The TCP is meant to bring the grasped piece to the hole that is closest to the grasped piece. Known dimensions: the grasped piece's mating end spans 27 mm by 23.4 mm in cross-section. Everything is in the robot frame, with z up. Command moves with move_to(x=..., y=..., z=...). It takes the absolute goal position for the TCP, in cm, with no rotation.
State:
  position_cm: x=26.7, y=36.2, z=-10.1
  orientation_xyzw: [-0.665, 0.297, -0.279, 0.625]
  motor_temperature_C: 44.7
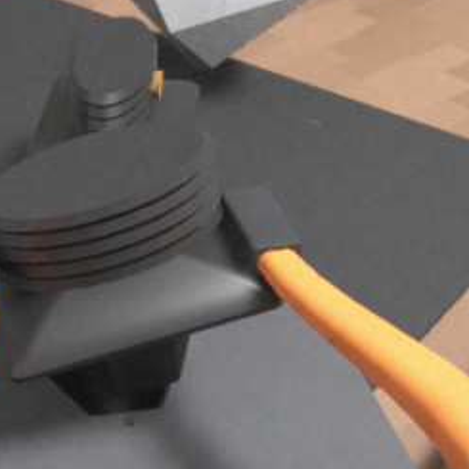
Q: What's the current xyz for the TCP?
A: x=26.7, y=36.2, z=-10.1

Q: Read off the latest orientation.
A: [-0.665, 0.297, -0.279, 0.625]

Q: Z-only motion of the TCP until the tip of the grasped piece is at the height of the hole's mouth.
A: move_to(x=26.7, y=36.2, z=-10.5)
